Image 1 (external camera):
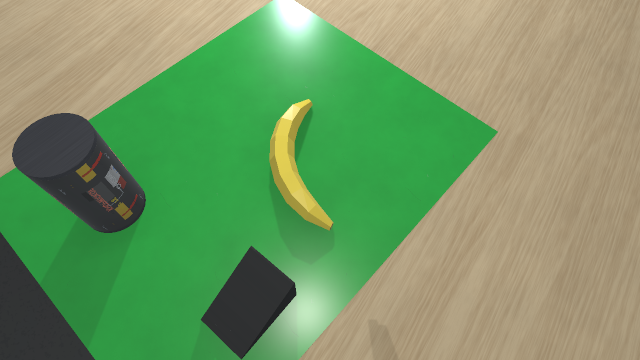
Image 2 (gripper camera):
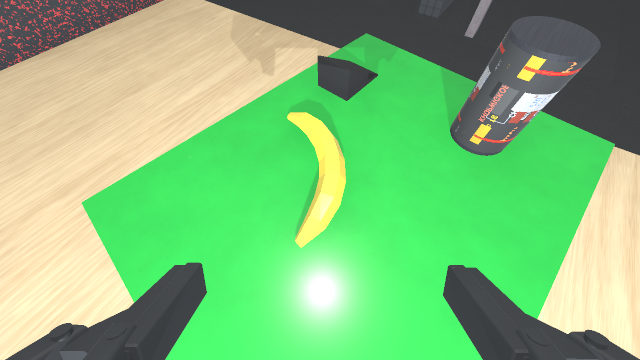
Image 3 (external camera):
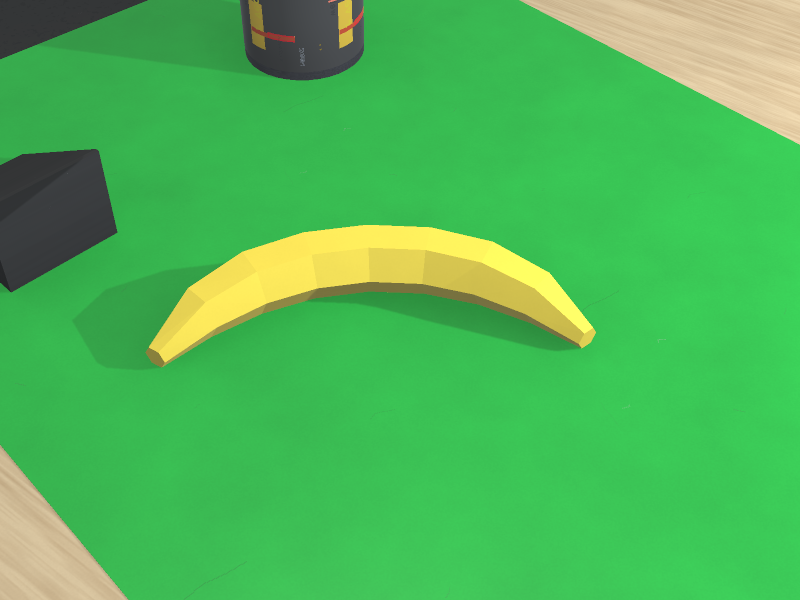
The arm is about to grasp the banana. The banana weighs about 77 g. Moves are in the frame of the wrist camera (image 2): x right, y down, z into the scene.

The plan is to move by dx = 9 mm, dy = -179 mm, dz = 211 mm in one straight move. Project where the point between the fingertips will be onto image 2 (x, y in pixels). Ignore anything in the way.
(328, 70)

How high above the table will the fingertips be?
46 mm

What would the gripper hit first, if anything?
Nothing

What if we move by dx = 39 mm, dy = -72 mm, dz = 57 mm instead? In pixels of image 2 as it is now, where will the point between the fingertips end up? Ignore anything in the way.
(383, 129)

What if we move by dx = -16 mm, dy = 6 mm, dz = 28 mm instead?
(292, 268)
